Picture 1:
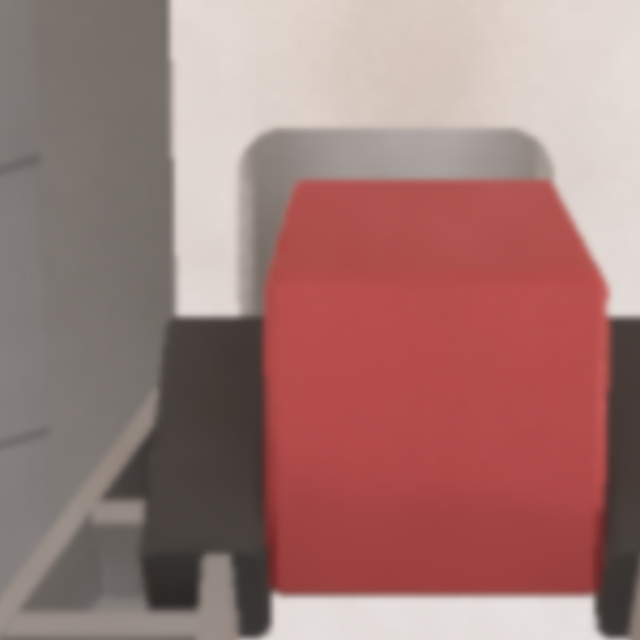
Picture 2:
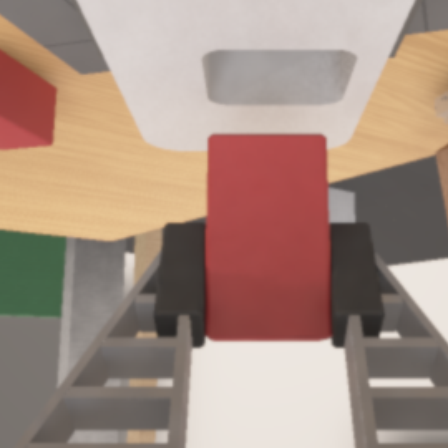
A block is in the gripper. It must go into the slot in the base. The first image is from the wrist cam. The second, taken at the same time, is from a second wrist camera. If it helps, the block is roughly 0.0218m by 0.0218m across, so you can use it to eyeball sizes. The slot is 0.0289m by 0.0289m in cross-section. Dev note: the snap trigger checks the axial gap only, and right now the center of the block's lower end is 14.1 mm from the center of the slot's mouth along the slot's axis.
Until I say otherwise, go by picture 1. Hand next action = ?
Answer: It's lined up and straight, so guide it straight in.
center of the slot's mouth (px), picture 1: (395, 283)
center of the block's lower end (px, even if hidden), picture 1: (424, 305)
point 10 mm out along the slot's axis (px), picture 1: (396, 309)
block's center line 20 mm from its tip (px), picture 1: (429, 370)
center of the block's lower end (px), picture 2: (265, 149)
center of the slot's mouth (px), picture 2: (277, 80)
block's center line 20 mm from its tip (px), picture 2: (266, 250)
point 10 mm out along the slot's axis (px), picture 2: (277, 127)
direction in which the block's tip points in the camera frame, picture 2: [0.00, -0.97, 0.24]
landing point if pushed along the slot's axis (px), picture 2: (265, 82)
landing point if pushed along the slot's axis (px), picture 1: (420, 269)
